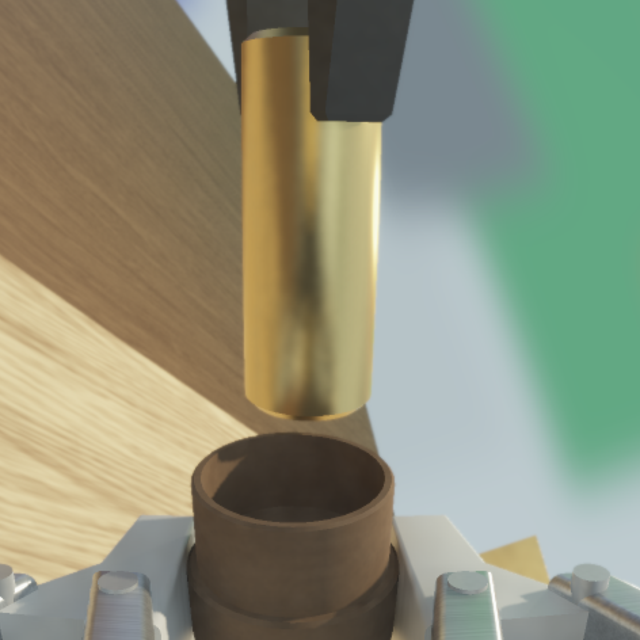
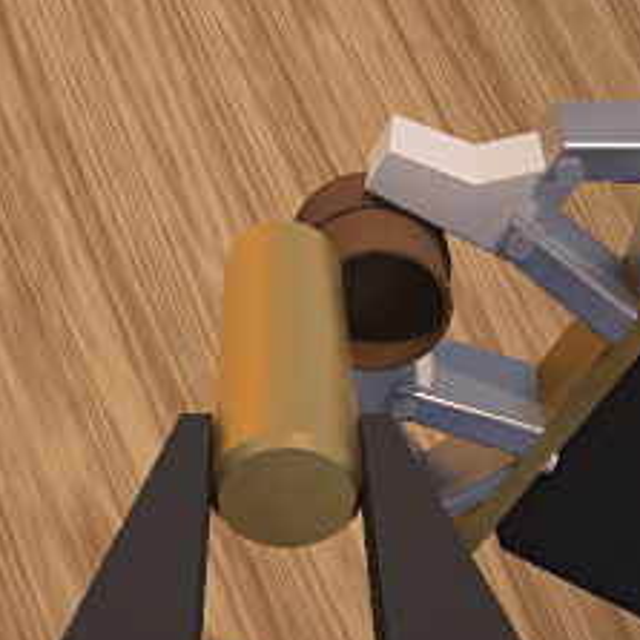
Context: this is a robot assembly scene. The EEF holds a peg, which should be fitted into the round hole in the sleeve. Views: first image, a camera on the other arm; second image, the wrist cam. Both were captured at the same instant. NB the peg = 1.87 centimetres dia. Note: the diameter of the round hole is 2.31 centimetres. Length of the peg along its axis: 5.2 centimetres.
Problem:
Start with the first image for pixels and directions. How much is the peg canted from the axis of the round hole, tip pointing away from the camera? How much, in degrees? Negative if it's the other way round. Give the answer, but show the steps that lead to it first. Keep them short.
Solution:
If it were straight, the peg would be seen about 68° from end-on
It's seen about 67° from end-on
Its back end leans 68 - 67 = 1° nearer to the camera, so its tip points further from the camera
Final answer: +1
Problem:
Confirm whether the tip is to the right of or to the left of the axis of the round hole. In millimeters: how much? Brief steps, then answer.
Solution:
Tip at (308, 398), round hole at (292, 473)
Gap along the axis ≈ 2.5 mm
Pushed straight in, it lands at (308, 413)
Its miss has a component of 14.7 px to the right
Scale that way ≈ 7.28 px/mm
Offset = 14.7 / 7.28 = 2.0 mm
Final answer: right, 2.0 mm
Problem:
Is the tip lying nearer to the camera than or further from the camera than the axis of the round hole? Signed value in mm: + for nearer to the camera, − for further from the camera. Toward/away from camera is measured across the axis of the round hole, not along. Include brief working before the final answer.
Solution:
The first image: tip at (308, 398), round hole at (292, 473)
The second image: tip at (282, 267), round hole at (376, 312)
Let g be the gap along the axis, d the offset away from the first image's camera, and s the offset to the right in the first image
s ≈ 2.0 mm
In the first image it looks 11.1 mm out along the axis: 0.88 g + 0.47 d - 0.01 s = 11.1
In the second image it looks -14.0 mm across the axis (right is positive): -0.81 d + 0.59 s = -14.0
Solving: g = 2.6 mm, d = 18.7 mm
Final answer: -18.7
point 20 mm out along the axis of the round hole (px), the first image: (292, 318)
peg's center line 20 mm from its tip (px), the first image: (309, 265)
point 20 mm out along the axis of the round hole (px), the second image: (386, 386)
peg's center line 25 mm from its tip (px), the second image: (284, 361)
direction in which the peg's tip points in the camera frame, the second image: [0.00, -0.52, 0.85]
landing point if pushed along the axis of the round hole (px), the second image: (282, 259)
